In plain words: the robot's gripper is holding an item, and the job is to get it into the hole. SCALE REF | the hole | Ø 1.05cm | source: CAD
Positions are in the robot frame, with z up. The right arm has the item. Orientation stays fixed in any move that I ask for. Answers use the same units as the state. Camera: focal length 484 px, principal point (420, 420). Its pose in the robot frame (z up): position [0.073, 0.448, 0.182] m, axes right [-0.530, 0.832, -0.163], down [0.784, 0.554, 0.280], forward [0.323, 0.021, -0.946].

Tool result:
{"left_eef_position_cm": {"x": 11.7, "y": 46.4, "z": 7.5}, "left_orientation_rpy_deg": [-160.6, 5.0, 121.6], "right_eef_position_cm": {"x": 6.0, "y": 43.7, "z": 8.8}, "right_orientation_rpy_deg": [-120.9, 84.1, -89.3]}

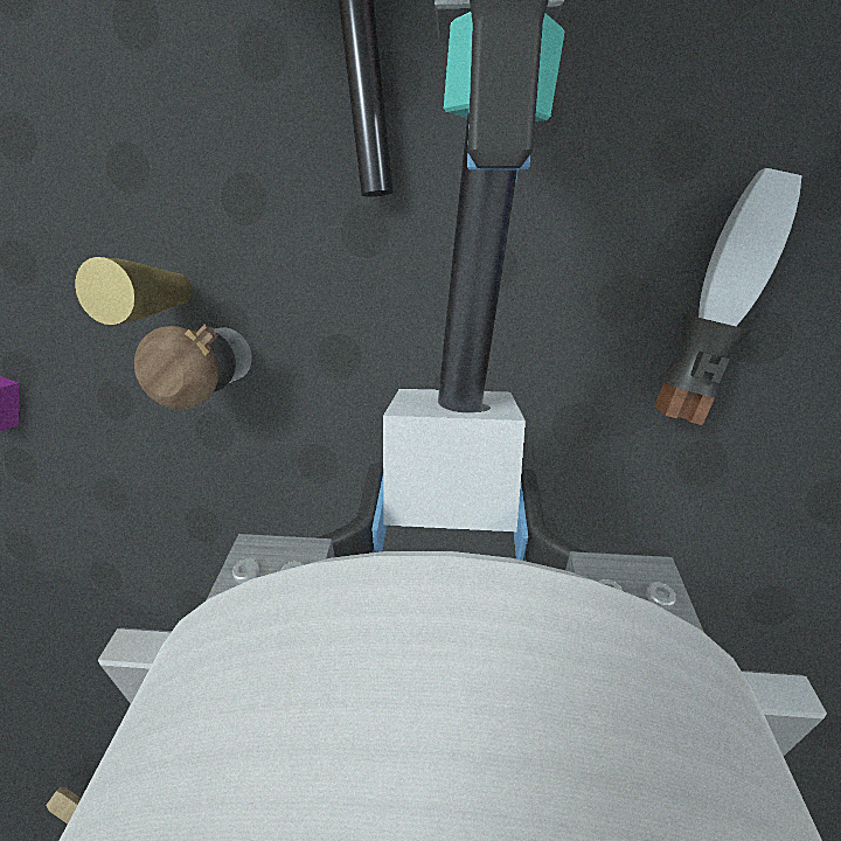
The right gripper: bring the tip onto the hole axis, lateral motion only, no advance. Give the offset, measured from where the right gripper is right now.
{"x": -0.1, "y": 0.1, "z": -0.1}
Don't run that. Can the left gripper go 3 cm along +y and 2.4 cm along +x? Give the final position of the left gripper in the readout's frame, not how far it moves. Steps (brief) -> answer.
Now at {"x": 11.7, "y": 46.4, "z": 7.5}
Move by {"x": 2.4, "y": 3.0, "z": 0.0}
x: 11.7 + 2.4 = 14.1
y: 46.4 + 3.0 = 49.4
z: 7.5 + 0.0 = 7.5
Final answer: {"x": 14.1, "y": 49.4, "z": 7.5}
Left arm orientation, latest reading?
[-160.6, 5.0, 121.6]
